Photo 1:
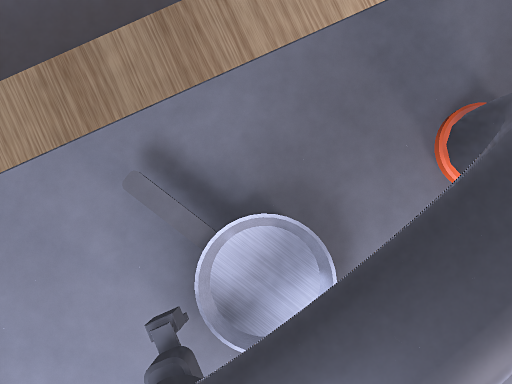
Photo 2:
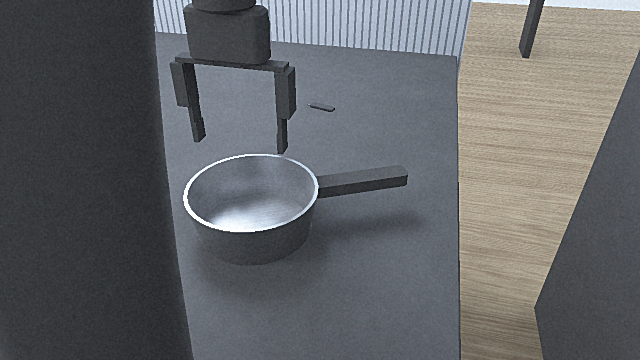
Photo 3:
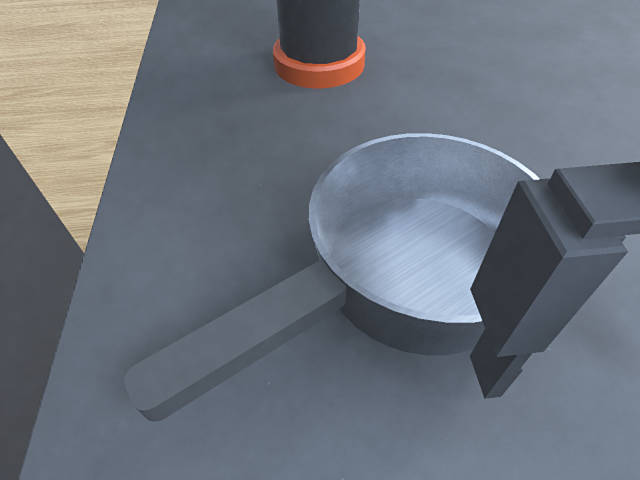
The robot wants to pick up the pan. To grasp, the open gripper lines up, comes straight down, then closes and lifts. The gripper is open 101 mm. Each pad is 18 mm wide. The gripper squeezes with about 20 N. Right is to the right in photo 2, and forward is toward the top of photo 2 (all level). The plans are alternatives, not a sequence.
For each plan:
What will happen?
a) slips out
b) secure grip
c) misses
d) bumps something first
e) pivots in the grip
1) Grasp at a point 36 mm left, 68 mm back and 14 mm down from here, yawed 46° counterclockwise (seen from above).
d
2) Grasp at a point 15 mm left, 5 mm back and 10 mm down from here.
c
